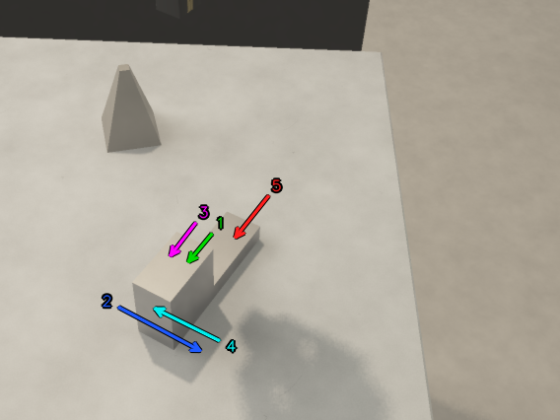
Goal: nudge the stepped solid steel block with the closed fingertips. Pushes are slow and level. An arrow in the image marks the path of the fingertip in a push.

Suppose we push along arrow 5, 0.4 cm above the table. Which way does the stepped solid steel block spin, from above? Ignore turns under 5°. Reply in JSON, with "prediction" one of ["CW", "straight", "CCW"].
{"prediction": "straight"}
